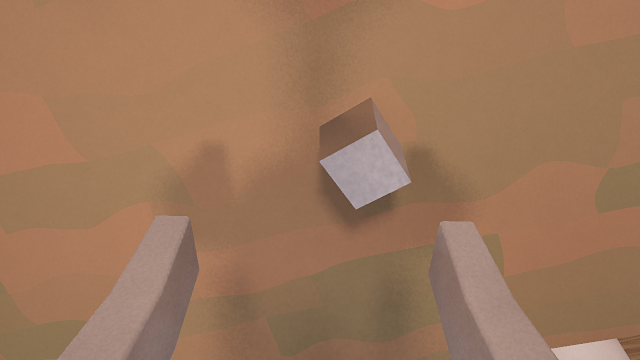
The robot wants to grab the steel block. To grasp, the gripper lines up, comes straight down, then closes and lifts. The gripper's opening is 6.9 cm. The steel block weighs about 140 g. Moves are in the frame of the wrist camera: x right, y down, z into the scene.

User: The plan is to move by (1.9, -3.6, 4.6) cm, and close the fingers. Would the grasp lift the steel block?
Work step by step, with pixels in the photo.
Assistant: Open fingertips: (277, 135) and (453, 139)
Their height above the table: 1.2 cm
Way in: clear.
The fingers overlap it by 1.5 cm from their tips.
Width at the pads: 3.4 cm
Once gripped, the pads press on it about 10° from head-on.
Weight: about 140 g
Center of mass: (363, 153), 0.6 cm horizontally from the middle of where it's gripped
The pads can hold that.
Answer: Yes.

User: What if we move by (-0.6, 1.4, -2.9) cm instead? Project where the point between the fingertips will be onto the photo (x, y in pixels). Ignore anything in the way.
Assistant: (287, 327)

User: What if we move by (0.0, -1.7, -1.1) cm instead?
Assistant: (312, 190)

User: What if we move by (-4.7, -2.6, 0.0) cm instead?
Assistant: (152, 157)

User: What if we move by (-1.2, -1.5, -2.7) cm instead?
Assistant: (262, 199)

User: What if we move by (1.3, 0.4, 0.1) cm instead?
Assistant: (358, 260)
